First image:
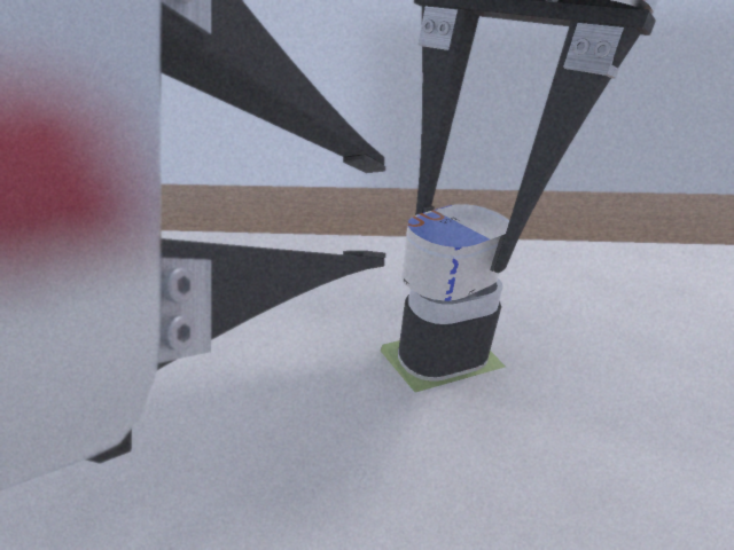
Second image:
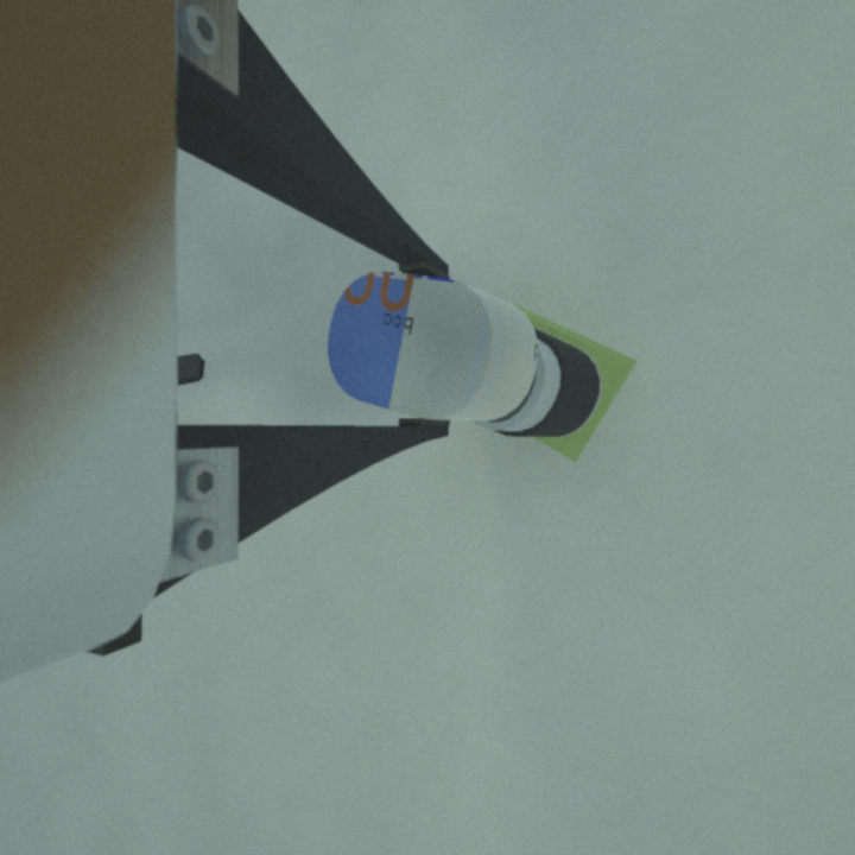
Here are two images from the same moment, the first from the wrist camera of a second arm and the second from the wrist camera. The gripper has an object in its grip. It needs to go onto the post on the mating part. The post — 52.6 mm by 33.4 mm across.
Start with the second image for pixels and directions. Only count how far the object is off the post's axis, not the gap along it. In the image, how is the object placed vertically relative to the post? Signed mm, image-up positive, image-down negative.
+2 mm
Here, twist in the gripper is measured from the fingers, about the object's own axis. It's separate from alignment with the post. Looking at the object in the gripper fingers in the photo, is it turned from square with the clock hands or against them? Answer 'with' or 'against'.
with
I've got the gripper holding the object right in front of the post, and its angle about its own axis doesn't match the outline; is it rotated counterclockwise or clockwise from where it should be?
It's rotated 15° counterclockwise from where it should be.
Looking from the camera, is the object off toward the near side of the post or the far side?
Far side
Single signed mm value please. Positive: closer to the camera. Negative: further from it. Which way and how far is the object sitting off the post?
-4
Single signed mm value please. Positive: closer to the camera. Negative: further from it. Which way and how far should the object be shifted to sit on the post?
4
